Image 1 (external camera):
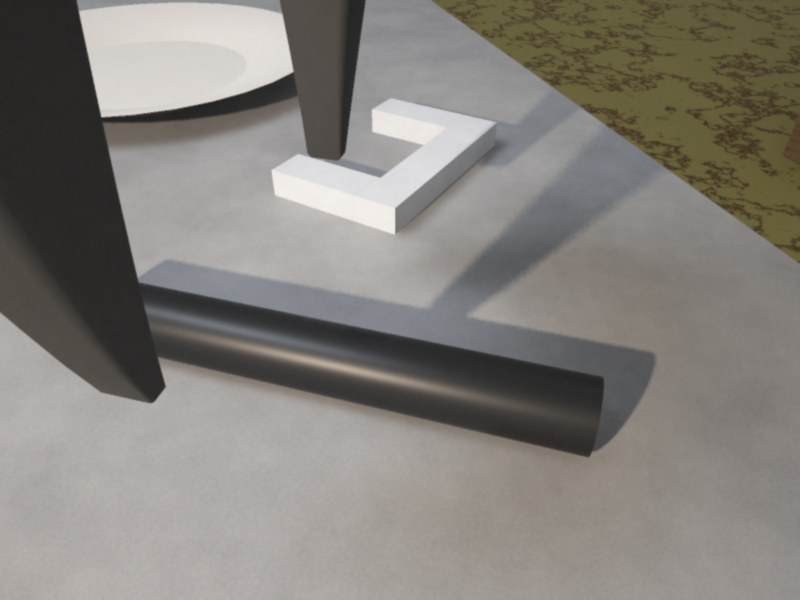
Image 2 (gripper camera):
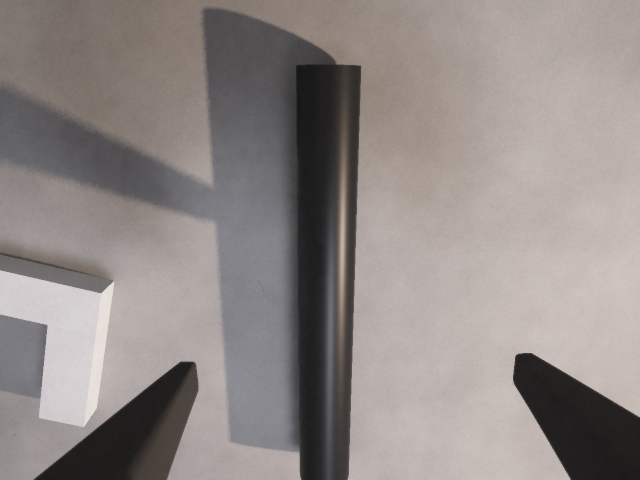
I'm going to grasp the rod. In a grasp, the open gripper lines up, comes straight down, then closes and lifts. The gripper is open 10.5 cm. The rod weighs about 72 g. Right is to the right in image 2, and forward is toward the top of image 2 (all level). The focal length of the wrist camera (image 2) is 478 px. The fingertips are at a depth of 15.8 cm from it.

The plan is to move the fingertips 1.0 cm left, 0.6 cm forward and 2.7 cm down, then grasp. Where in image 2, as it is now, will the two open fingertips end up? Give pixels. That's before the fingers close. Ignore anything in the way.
[187, 322] and [463, 315]

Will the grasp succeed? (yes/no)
no

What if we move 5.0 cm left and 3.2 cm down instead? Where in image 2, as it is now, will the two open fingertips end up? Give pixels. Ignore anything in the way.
[89, 327] and [354, 321]

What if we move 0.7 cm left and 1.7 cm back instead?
[180, 417] and [486, 409]

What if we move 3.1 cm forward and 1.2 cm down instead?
[198, 274] and [512, 266]

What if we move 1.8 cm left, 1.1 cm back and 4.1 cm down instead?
[180, 341] and [430, 335]

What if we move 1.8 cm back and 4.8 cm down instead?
[226, 346] and [466, 340]
